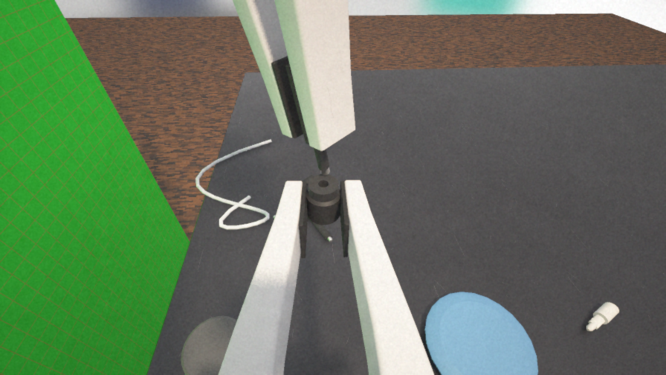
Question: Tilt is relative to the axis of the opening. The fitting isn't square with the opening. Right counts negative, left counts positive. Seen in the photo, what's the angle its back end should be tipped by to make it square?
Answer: -10°
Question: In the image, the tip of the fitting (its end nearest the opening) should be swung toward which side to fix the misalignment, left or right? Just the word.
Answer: left
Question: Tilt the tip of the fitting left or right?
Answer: Left
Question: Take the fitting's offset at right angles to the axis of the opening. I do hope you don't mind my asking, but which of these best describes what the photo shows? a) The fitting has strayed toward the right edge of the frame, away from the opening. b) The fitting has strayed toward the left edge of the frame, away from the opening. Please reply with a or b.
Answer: a
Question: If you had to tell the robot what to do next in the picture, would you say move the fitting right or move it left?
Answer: I'd say move it left.
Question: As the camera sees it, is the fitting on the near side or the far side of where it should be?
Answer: the far side
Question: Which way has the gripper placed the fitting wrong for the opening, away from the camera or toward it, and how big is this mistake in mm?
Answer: Away from the camera, 8 mm.
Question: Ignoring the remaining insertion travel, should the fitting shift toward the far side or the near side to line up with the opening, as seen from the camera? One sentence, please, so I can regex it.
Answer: It should shift toward the near side.
